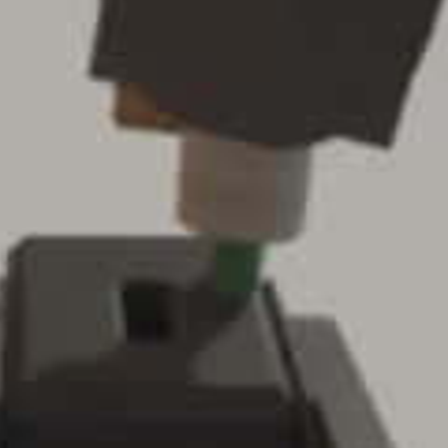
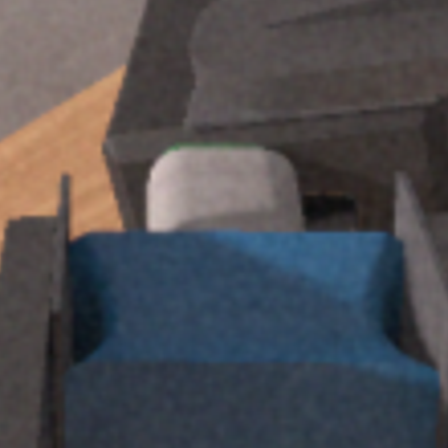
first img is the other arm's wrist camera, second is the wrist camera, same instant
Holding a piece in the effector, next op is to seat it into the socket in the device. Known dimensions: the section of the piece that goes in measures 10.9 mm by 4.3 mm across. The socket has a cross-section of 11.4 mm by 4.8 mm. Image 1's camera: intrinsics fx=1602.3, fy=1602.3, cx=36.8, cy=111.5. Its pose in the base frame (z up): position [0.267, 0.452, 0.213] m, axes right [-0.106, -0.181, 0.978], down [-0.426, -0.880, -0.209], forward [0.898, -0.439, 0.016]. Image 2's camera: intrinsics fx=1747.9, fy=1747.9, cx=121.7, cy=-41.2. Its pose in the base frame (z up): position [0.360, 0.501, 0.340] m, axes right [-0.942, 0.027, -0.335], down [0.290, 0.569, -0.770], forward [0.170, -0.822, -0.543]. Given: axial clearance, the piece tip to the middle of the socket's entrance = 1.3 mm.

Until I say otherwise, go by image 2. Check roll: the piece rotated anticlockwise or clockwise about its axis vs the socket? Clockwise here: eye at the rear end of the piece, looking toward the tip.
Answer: Clockwise

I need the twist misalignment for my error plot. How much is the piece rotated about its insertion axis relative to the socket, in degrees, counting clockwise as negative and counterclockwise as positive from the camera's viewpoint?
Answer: -14°

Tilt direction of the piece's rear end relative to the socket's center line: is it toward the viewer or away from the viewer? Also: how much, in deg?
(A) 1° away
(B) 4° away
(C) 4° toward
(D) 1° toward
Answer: C

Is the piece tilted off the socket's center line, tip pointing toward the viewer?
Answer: No

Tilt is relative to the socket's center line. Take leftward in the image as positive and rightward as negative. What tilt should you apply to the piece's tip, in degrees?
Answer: -9°

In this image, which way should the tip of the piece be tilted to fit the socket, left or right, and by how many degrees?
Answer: Right, 9 degrees

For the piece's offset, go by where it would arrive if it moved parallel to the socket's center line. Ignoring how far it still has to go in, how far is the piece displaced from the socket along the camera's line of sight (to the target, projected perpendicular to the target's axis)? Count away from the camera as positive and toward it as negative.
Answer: -5.8 mm

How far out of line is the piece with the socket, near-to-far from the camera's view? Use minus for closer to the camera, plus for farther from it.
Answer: -5.8 mm
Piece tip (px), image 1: (238, 265)
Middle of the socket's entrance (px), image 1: (149, 308)
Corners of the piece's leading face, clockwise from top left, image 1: (223, 231), (269, 238), (254, 301), (206, 293)
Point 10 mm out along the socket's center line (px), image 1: (151, 198)
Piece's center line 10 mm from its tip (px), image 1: (247, 166)
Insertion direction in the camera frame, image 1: [0.00, 0.95, 0.31]
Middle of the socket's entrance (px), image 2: (299, 220)
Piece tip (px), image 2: (218, 163)
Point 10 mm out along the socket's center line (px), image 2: (293, 282)
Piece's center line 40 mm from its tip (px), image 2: (245, 432)
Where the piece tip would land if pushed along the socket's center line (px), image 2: (219, 156)
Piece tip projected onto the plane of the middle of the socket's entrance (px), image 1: (238, 278)

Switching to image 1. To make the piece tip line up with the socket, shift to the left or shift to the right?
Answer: Left
